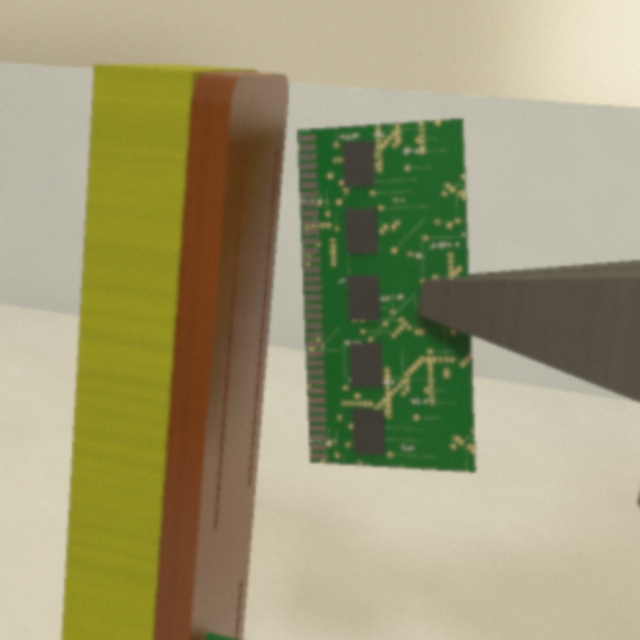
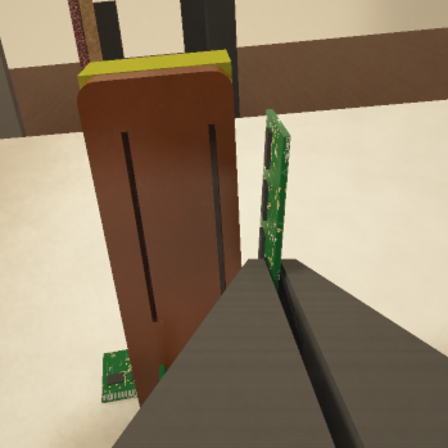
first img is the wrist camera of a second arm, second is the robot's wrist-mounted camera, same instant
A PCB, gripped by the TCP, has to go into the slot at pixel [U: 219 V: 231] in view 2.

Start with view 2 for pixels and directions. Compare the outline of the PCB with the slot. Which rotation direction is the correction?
Counterclockwise
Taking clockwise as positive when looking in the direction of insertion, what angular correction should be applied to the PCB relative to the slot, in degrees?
-5°
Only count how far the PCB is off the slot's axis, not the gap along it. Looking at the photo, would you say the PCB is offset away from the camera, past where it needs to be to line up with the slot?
No
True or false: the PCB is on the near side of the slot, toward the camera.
True
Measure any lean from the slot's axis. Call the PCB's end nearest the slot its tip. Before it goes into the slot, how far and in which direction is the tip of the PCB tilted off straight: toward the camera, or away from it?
9° away from the camera
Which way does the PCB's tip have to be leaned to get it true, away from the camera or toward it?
Toward
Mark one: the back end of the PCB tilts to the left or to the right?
left
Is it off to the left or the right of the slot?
right
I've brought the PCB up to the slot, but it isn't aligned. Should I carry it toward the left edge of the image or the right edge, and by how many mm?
The left edge, 13 mm
